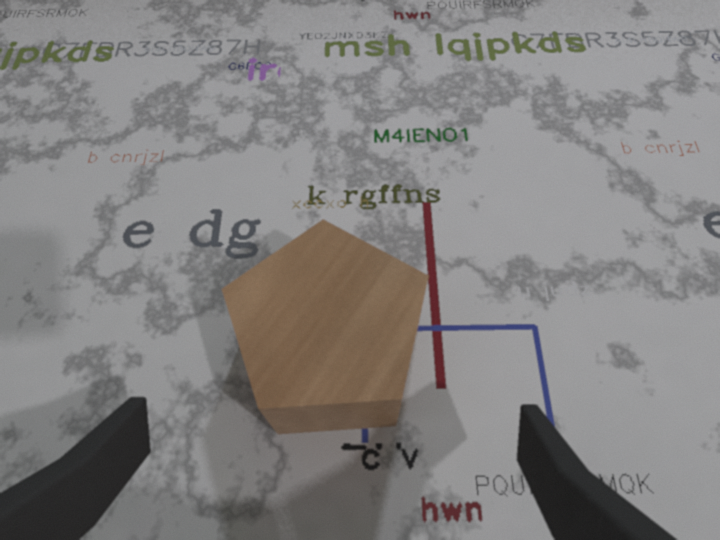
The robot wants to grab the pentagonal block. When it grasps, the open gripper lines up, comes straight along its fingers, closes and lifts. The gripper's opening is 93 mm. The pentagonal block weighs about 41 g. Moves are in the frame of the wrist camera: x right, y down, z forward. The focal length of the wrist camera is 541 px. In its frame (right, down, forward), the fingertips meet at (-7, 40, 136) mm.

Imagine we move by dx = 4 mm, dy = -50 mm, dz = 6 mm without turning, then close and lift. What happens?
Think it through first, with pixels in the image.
Open fingertips: (172, 228) and (526, 232)
Their height above the table: 45 mm
Way in: clear.
Between the pads: nothing. They close 10 mm short of it.
Answer: The fingers miss it, and close on air.

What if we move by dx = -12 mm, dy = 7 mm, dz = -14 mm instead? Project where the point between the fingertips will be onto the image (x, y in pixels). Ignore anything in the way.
(274, 481)

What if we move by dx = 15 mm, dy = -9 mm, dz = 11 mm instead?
(388, 384)
